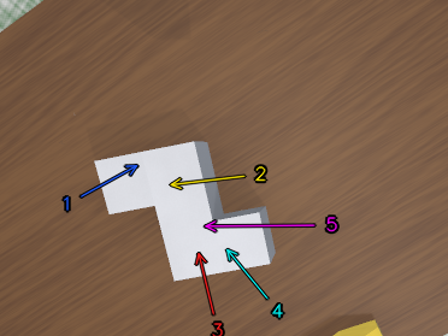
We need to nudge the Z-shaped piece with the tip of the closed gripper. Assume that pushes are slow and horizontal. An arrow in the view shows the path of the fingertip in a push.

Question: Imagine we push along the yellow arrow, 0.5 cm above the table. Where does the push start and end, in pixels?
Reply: From (244, 176) to (171, 184)

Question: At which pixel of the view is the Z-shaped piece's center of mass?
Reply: (191, 210)

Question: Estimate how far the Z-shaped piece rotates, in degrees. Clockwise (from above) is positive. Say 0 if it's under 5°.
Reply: -25
